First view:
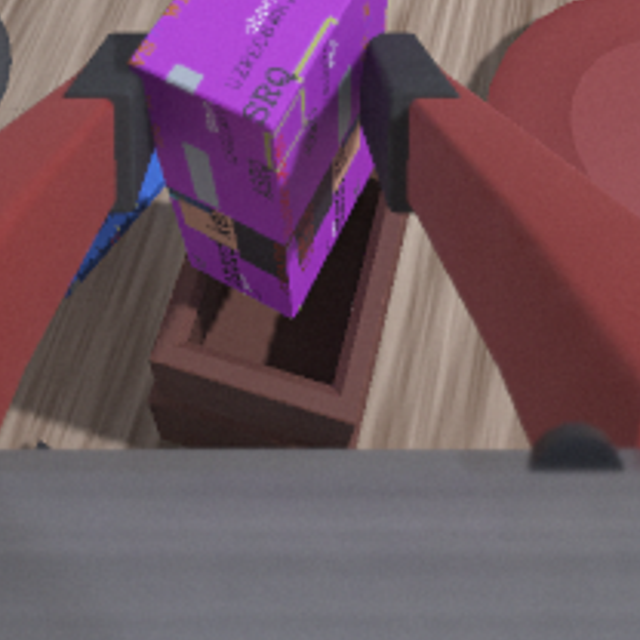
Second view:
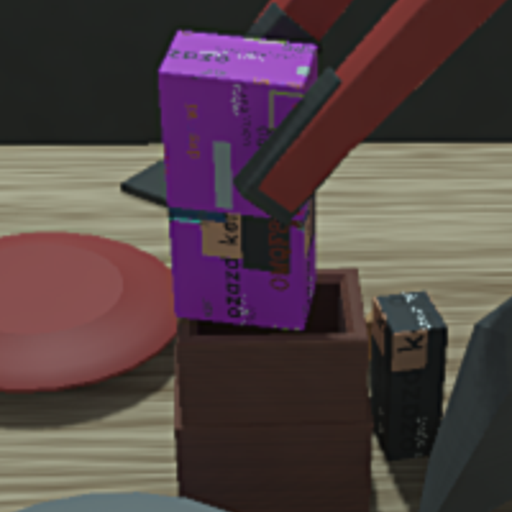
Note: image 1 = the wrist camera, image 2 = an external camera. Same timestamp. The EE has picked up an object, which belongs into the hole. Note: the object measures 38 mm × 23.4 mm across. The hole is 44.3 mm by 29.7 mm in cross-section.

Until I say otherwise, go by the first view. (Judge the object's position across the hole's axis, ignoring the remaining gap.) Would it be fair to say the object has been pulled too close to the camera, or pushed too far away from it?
pushed
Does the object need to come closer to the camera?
Yes.
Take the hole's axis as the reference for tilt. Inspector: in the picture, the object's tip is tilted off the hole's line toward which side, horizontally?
Right
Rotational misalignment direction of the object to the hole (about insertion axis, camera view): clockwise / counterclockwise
clockwise
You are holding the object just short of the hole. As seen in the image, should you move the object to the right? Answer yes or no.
Yes
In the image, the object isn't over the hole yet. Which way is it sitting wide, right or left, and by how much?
Left, 1.5 mm
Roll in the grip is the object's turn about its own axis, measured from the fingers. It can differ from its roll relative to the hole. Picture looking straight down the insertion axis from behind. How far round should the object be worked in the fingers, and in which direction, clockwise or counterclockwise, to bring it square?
29° counterclockwise
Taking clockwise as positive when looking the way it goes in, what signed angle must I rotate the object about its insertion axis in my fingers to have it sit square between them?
-29°
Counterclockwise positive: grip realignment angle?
+29°
